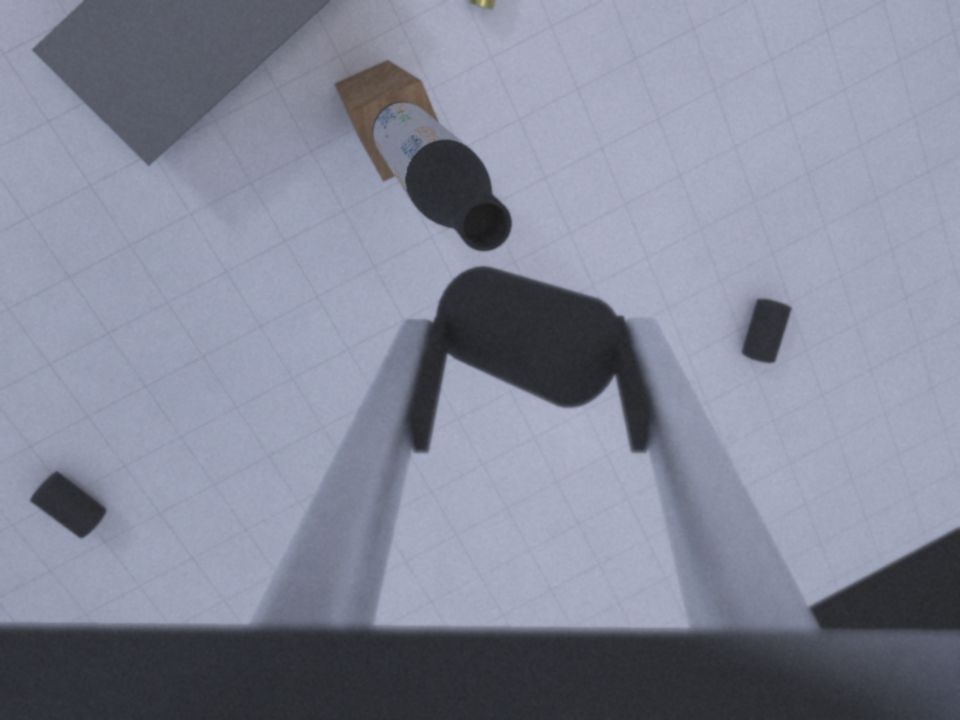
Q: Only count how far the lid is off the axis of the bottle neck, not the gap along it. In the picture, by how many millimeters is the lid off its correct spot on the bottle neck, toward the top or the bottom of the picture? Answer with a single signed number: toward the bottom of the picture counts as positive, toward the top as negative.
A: +8 mm
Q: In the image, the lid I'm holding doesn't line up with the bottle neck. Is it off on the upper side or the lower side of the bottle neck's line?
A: lower
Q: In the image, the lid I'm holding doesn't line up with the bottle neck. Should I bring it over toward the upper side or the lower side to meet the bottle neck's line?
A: upper
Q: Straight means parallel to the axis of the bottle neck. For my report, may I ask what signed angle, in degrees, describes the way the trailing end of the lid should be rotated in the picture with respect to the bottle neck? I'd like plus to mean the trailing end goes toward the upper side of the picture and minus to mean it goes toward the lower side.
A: -4°
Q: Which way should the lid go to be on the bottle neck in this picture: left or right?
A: right
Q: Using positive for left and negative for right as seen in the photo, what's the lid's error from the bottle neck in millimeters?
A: +7 mm
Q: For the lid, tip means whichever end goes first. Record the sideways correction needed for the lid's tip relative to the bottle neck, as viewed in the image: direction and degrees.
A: Right, 21°
